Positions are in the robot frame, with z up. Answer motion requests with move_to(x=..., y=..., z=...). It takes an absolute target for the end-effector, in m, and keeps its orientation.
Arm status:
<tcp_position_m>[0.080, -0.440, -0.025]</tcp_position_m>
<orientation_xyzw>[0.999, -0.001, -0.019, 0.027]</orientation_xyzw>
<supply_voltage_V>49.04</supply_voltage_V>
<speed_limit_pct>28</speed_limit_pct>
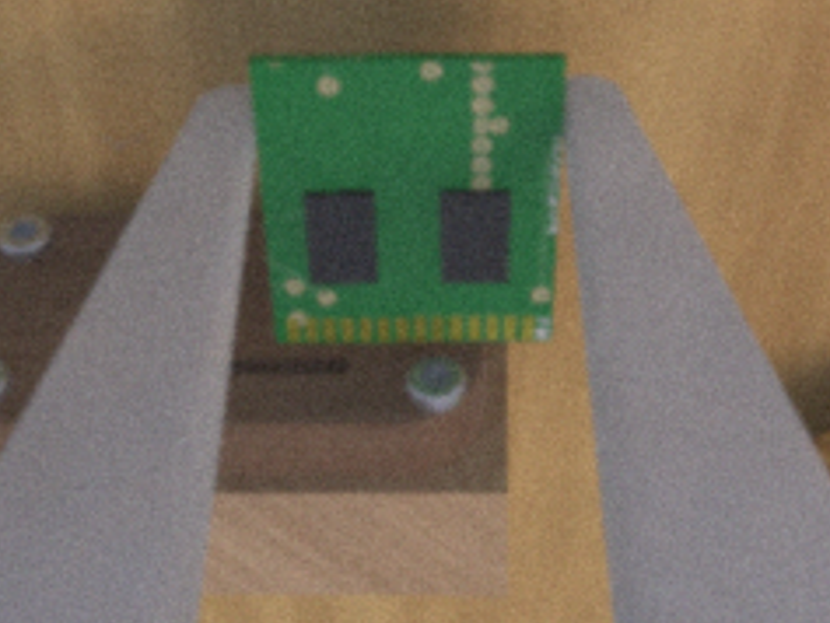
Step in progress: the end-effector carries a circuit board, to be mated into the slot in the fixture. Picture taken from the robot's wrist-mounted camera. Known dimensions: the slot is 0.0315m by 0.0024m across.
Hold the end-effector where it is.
move_to(x=0.080, y=-0.440, z=-0.025)
